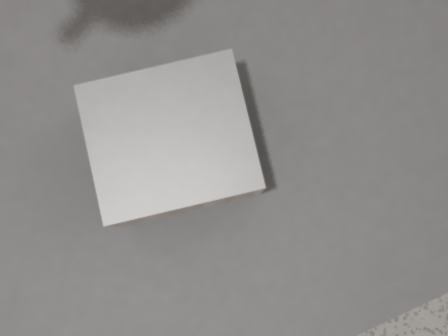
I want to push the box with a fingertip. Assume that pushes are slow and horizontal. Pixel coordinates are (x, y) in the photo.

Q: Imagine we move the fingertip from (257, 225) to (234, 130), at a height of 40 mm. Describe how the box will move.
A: It slides, and turns counterclockwise by about 30° (seen from above).
